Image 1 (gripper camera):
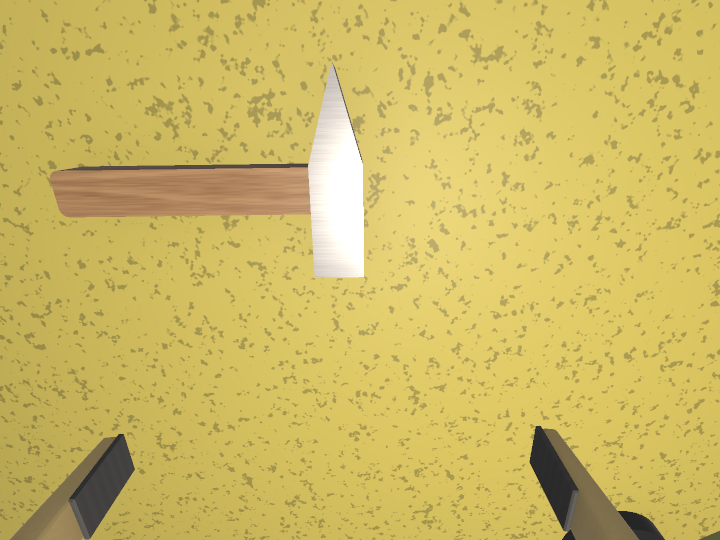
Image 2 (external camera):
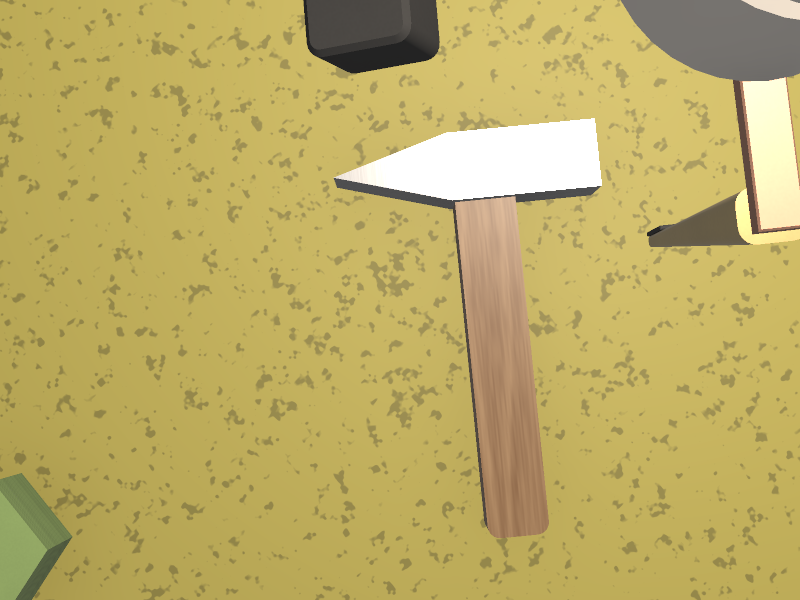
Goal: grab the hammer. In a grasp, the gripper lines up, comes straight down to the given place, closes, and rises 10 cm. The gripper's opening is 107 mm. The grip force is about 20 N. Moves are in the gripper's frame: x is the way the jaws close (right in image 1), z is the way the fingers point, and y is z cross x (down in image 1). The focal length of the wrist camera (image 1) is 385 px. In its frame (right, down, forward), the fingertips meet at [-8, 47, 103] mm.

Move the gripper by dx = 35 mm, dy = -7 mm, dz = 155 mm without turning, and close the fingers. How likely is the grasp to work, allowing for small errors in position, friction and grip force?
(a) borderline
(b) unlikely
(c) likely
a

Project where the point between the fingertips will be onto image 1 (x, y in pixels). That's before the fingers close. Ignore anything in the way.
[402, 244]

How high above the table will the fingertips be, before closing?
10 mm
